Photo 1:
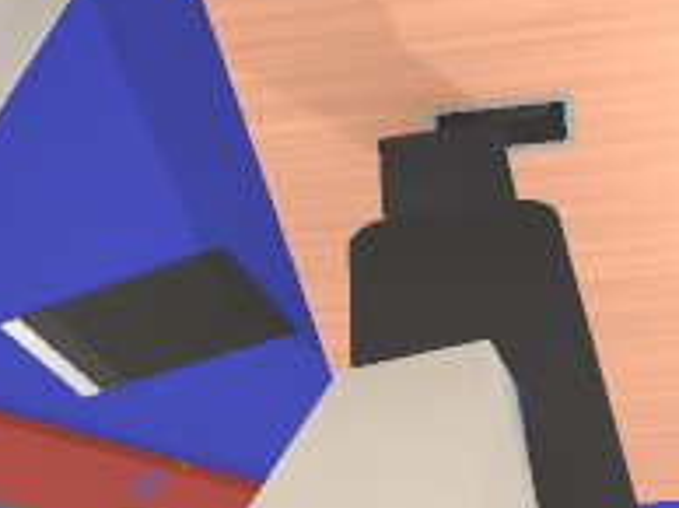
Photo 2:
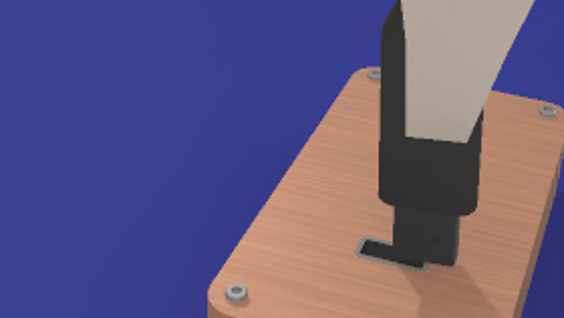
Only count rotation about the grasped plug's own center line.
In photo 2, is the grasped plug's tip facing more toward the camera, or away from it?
away
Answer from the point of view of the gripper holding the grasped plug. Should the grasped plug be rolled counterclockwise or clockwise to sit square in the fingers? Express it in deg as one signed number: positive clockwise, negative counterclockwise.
-14.5
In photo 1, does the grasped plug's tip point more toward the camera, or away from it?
away
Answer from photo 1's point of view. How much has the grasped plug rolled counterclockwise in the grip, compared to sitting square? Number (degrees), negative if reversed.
-14.5
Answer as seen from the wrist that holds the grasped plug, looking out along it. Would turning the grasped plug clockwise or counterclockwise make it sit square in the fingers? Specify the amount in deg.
14.5 degrees counterclockwise
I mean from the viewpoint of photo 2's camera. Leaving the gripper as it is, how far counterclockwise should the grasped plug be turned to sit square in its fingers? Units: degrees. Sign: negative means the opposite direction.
+14.5
